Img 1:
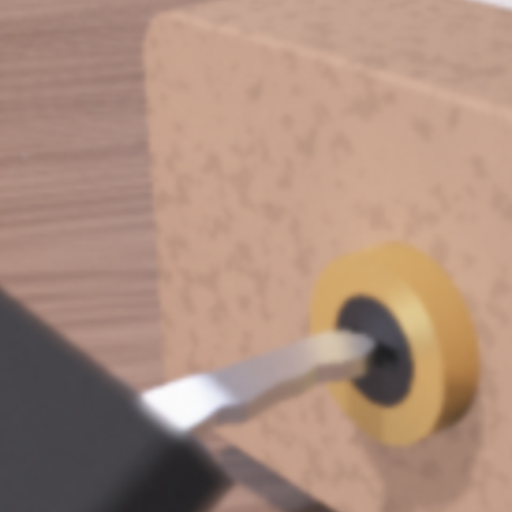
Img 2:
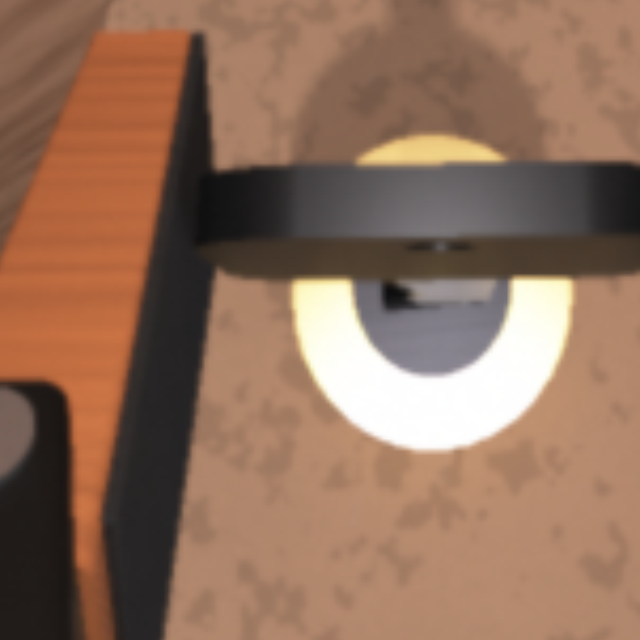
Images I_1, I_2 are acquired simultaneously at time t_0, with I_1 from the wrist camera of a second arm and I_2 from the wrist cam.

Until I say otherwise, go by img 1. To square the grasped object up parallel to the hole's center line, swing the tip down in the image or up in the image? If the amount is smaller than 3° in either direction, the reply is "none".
none

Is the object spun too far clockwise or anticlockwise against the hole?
clockwise
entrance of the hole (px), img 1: [373, 351]
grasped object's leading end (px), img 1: [368, 347]
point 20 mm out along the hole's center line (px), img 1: [234, 404]
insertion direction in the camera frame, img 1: [0.84, -0.32, 0.43]
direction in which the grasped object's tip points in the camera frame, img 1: [0.84, -0.31, 0.44]
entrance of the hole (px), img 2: [432, 284]
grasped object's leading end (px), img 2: [441, 285]
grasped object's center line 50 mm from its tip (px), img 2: [440, 213]
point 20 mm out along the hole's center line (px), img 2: [430, 256]
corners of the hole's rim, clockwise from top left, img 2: [380, 267], [480, 256], [484, 301], [383, 312]
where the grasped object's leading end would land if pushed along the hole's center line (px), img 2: [441, 285]
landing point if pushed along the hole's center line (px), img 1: [369, 347]
